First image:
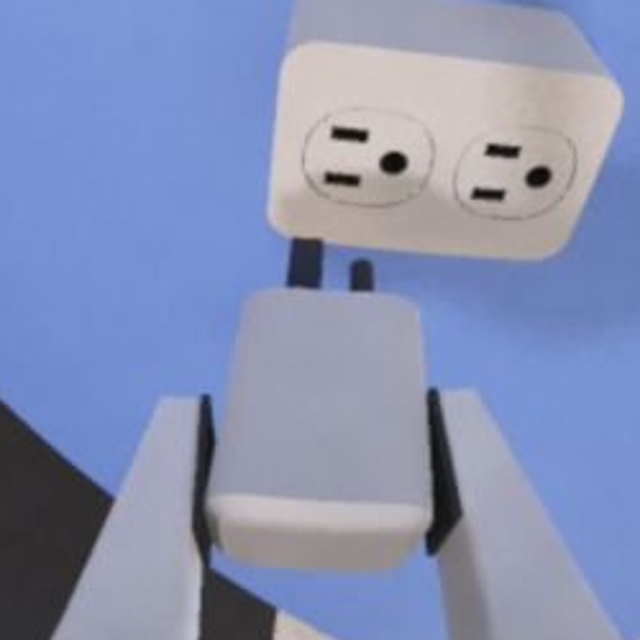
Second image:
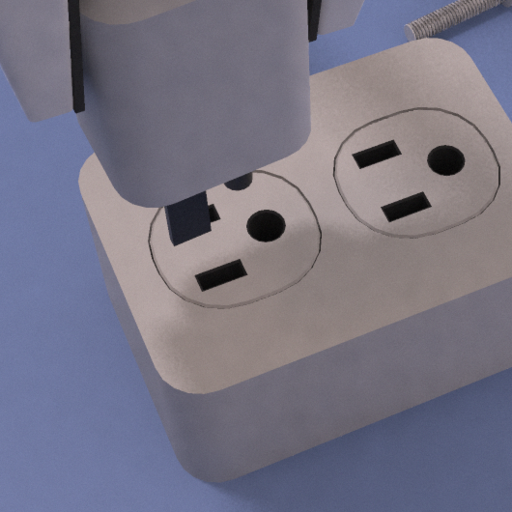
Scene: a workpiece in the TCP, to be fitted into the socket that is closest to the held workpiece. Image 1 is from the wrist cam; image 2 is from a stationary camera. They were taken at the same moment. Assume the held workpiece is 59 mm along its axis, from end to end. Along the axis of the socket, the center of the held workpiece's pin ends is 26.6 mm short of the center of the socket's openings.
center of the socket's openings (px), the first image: (368,160)
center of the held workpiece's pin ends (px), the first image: (332,264)
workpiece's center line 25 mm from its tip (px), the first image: (326,363)
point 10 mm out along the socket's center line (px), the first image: (368,187)
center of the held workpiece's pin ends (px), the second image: (204,194)
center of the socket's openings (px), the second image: (235,237)
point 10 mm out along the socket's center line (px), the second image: (231,204)
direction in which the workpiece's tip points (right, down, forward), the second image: [-0.02, 0.53, 0.85]
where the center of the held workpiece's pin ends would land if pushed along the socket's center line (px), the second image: (217,282)
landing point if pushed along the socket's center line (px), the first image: (336,182)
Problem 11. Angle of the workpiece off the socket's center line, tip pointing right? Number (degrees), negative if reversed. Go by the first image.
-1
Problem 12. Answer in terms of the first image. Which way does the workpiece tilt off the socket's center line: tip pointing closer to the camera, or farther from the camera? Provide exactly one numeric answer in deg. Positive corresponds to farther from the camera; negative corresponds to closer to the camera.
1
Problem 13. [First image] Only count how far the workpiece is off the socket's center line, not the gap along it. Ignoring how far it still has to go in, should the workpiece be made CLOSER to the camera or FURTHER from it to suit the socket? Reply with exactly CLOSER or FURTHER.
CLOSER
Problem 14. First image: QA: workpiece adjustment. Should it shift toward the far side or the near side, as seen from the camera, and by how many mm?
Near side, 6.5 mm
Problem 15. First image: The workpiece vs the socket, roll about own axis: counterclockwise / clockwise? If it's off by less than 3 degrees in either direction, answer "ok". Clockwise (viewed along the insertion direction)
counterclockwise
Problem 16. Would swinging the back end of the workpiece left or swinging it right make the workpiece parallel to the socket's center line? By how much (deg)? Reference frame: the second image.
0 degrees
